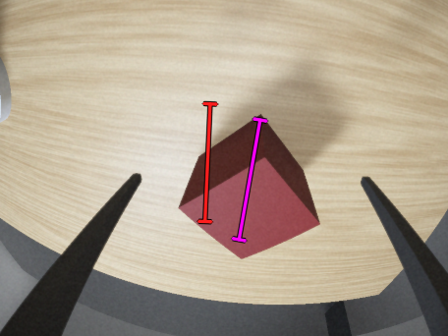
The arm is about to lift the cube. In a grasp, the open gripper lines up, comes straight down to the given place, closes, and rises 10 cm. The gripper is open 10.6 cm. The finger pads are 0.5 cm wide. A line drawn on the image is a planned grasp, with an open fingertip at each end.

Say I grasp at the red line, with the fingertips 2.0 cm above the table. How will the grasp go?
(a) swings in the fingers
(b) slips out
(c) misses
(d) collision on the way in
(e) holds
b
